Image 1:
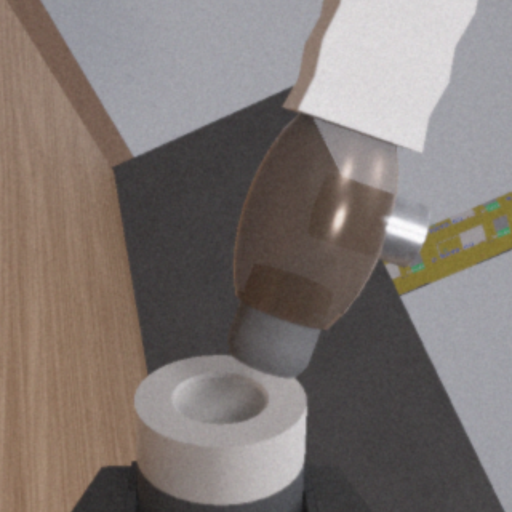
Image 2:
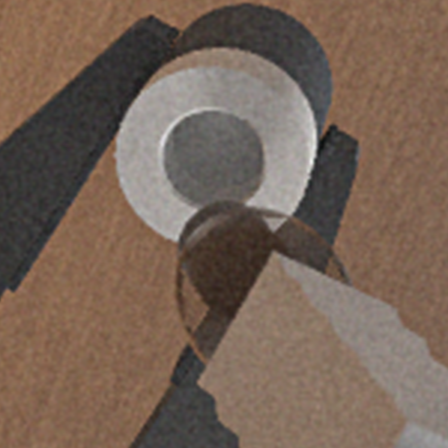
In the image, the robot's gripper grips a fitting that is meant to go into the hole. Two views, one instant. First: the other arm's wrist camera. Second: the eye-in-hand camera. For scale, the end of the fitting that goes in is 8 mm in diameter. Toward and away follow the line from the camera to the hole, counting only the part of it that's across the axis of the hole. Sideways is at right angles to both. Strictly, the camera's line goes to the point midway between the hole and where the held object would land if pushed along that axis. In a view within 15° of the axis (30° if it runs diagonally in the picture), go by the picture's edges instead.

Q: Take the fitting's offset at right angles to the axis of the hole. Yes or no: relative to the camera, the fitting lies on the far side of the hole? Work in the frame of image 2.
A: Yes
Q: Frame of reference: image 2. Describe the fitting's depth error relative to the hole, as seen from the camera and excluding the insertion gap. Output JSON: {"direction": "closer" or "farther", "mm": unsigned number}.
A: {"direction": "farther", "mm": 4.3}
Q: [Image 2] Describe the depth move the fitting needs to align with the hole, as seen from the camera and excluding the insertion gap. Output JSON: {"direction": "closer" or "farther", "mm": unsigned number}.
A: {"direction": "closer", "mm": 4.3}
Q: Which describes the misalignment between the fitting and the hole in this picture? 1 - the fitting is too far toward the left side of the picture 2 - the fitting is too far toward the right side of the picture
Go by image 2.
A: 2
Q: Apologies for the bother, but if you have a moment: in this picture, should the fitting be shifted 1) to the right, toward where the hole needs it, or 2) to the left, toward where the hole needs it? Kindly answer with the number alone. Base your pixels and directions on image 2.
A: 2
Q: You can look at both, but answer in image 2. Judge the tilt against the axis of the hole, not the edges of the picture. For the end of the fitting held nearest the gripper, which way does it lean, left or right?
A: right
